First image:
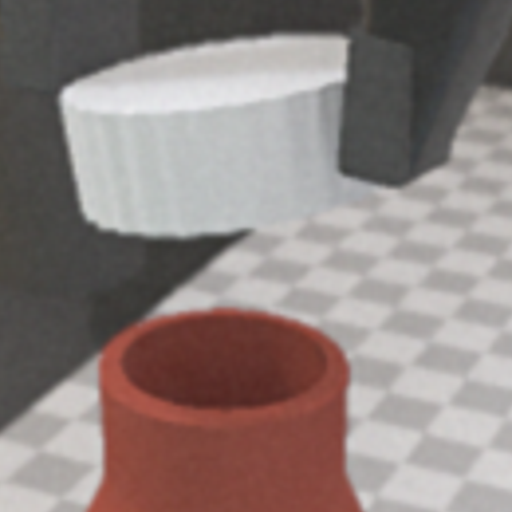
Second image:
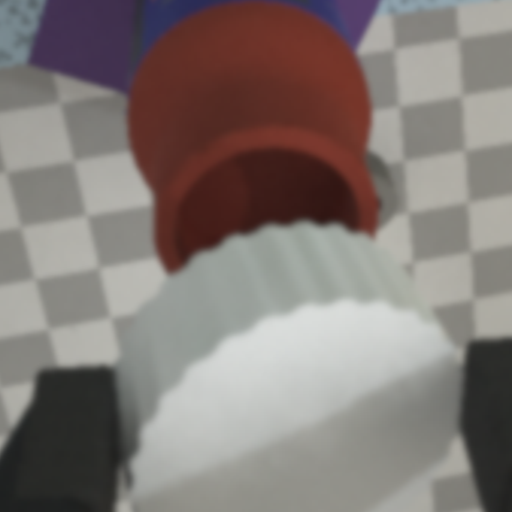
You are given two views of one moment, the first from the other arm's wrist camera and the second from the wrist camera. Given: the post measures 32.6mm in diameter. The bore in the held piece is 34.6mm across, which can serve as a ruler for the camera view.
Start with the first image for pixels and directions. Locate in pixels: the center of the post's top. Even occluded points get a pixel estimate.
x=224, y=360

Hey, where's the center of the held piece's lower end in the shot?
x=241, y=185

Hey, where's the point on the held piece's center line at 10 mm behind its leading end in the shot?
x=228, y=102

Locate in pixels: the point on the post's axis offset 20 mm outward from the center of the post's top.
x=223, y=214

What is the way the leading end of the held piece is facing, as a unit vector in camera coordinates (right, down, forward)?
[0.12, 0.89, 0.44]

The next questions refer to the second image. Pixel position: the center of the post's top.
x=268, y=228

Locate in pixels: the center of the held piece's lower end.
x=271, y=357

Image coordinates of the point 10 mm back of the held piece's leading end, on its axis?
x=296, y=421

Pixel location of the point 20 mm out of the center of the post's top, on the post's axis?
x=283, y=326

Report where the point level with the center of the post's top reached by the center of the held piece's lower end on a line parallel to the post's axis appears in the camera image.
x=255, y=236

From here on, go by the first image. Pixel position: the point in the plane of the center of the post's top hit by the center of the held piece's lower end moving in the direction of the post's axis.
x=241, y=360

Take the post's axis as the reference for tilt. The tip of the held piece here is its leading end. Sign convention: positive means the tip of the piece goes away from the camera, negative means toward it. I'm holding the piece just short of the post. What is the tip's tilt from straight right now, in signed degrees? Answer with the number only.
-6

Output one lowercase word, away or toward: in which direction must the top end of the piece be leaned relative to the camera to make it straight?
toward

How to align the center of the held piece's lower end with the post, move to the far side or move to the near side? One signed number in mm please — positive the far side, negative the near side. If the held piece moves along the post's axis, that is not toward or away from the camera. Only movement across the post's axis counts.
0

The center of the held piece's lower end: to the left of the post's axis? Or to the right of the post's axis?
right

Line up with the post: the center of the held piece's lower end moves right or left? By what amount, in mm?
2 mm left

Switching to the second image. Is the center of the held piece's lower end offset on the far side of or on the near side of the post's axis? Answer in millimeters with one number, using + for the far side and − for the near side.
+1

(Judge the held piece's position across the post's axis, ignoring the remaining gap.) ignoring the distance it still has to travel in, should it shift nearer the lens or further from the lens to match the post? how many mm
nearer the lens, 1 mm

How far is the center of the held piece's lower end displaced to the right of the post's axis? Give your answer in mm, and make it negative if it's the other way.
-2
